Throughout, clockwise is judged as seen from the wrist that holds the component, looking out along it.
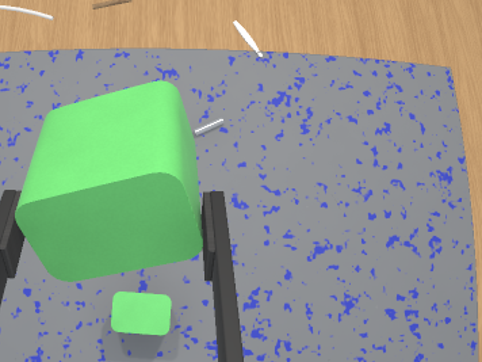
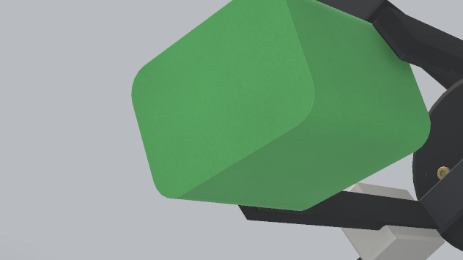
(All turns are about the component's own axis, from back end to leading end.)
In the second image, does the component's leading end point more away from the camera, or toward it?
toward
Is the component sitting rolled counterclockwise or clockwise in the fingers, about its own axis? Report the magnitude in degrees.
17 degrees counterclockwise
